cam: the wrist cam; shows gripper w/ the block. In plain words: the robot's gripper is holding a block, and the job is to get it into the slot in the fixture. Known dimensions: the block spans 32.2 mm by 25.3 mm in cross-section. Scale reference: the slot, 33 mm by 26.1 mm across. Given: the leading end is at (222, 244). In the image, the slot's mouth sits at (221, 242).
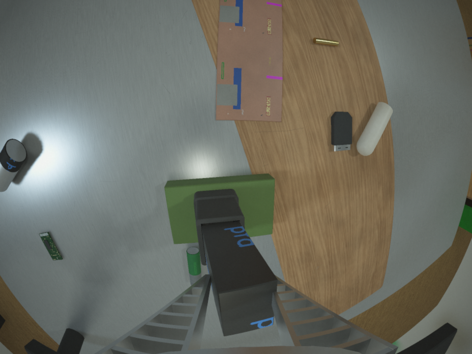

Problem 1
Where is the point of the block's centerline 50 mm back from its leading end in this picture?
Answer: (241, 293)
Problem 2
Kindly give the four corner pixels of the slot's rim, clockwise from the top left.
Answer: (200, 223), (239, 220), (240, 258), (205, 262)
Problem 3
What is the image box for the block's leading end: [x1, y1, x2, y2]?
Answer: [202, 221, 239, 264]
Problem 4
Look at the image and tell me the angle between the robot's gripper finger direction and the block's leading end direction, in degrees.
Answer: 18°
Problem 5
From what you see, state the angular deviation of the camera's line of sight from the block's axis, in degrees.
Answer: 32°
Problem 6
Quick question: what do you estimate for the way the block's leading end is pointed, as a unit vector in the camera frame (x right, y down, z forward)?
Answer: [-0.25, -0.22, 0.94]
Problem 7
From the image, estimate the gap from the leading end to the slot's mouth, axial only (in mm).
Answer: 2.1 mm
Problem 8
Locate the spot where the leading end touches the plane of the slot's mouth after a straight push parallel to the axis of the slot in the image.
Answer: (221, 242)
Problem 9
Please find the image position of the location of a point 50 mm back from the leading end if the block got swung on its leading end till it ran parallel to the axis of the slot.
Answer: (233, 298)
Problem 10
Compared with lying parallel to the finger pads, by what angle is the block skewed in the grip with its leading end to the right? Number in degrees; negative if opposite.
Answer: -13
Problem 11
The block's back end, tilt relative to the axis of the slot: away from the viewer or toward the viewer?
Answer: toward
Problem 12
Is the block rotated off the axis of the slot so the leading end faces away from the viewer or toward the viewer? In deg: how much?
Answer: away, 3°
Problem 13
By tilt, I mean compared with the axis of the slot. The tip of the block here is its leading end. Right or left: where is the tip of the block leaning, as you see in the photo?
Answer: left
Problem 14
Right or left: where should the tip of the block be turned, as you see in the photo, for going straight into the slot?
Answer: right
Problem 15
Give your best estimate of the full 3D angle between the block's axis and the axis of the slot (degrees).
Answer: 6°
